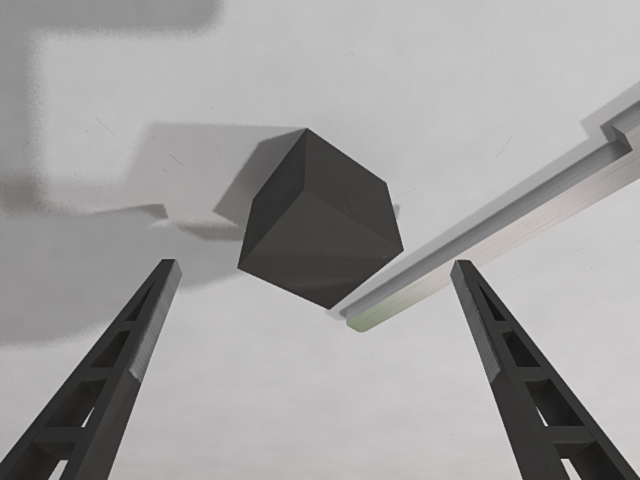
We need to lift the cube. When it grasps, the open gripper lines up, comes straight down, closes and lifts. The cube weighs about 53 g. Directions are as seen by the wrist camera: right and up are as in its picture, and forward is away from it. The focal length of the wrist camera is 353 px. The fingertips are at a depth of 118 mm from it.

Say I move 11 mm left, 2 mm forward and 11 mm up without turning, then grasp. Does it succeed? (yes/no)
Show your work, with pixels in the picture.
Open fingertips: (151, 234) and (418, 235)
Their height above the table: 29 mm
Way in: clear.
The fingers overlap it by 10 mm from their tips.
Width at the pads: 50 mm
Once gripped, the pads press on it about 10° from head-on.
Weight: about 53 g
Center of mass: (318, 221), 4 mm horizontally from the middle of where it's gripped
The pads can hold that.
Answer: yes
